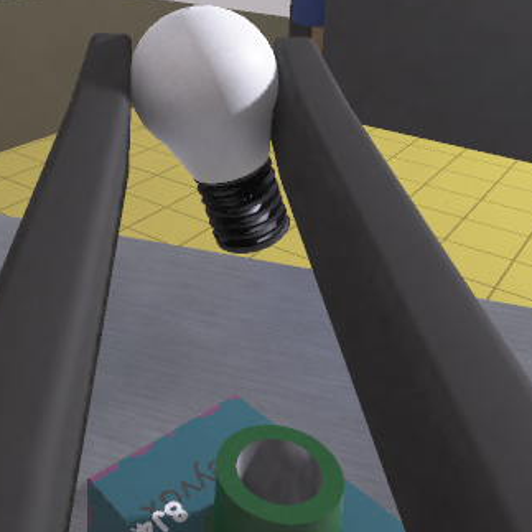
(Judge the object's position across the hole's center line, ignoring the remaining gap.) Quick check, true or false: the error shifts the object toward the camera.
False

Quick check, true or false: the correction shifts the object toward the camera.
True

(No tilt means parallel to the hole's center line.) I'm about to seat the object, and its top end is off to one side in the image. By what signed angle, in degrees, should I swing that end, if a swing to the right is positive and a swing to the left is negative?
18.6°

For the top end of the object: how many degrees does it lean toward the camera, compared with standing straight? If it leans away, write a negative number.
+6.2°

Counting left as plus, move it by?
-6.7 mm
